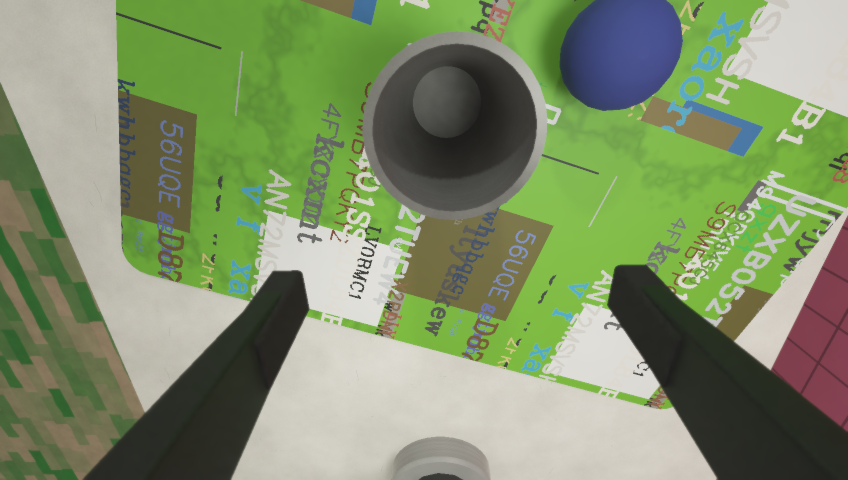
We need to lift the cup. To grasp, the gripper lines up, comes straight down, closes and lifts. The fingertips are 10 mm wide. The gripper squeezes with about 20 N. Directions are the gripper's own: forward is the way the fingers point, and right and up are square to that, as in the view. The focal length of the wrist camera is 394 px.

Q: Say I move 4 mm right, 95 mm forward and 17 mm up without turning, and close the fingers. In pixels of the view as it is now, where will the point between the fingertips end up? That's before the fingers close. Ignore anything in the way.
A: [455, 147]

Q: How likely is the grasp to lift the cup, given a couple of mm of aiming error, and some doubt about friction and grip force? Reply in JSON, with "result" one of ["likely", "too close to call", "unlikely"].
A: {"result": "likely"}
